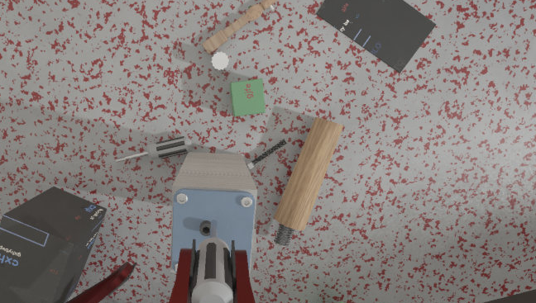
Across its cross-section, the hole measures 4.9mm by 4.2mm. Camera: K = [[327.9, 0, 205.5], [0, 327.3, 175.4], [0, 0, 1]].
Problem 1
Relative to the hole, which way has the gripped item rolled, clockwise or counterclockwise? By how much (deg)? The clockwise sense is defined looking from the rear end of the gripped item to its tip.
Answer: Unclear from this view: somewhere between 8° clockwise and 31° counterclockwise. I'd look again from closer, or from another side.
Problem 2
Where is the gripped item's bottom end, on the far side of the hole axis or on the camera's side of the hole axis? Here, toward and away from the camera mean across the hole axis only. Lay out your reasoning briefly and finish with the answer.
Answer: Tip at (213, 222), hole at (206, 230)
Gap along the axis ≈ 10.1 mm
Pushed straight in, it lands at (214, 216)
Its miss has a component of 14.3 px towards the camera
Scale that way ≈ 1.54 px/mm
Offset = 14.3 / 1.54 = 9.3 mm
=> Camera's side
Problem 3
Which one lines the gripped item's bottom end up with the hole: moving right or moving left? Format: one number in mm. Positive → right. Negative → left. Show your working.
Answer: Tip at (213, 222), hole at (206, 230)
Gap along the axis ≈ 10.1 mm
Pushed straight in, it lands at (214, 216)
Its miss has a component of 7.2 px right
Scale that way ≈ 1.64 px/mm
Offset = 7.2 / 1.64 = 4.4 mm
=> -4.4
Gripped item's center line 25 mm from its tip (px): (213, 241)
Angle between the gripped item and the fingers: 22°
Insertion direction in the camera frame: [0.03, -0.24, 0.97]
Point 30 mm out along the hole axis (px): (204, 253)
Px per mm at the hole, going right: 1.6
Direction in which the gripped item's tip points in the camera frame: [0.03, -0.24, 0.97]
